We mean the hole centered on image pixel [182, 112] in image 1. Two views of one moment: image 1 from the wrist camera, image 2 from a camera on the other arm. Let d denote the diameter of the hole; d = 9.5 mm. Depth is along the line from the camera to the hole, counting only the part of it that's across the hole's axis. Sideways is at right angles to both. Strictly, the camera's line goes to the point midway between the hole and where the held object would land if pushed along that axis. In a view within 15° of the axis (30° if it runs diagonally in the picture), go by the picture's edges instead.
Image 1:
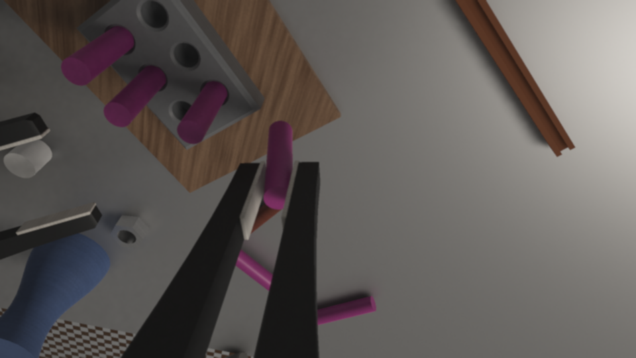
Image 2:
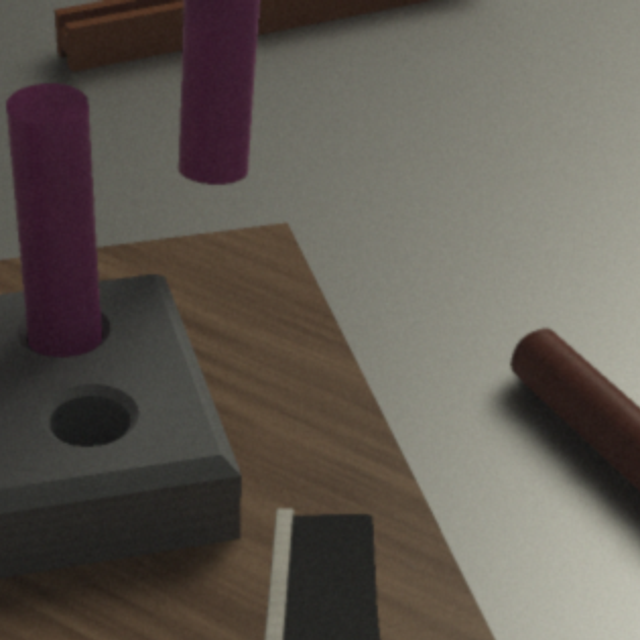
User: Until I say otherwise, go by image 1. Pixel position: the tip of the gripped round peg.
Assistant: [280, 131]
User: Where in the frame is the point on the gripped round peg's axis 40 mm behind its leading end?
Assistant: [278, 196]
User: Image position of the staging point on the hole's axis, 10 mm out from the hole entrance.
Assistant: [174, 124]
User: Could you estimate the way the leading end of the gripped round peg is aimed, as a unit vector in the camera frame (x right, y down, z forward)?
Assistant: [-0.05, -0.60, 0.80]
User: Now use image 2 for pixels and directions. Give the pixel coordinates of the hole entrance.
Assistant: [89, 414]
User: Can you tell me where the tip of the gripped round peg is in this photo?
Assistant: [213, 169]
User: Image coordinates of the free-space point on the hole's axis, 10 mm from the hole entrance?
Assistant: [85, 345]
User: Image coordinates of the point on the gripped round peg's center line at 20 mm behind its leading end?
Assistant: [221, 15]
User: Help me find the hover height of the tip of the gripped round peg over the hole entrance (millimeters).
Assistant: 9 mm
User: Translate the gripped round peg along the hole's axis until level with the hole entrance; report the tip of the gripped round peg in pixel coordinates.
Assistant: [212, 230]
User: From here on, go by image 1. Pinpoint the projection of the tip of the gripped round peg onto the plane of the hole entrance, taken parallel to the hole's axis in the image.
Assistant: [283, 119]
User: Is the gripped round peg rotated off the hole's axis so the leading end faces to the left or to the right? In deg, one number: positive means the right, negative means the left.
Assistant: -6
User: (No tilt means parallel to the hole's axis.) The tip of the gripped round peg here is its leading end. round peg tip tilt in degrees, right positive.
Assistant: -6
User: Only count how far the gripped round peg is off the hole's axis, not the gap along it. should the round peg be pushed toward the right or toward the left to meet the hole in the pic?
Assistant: toward the left
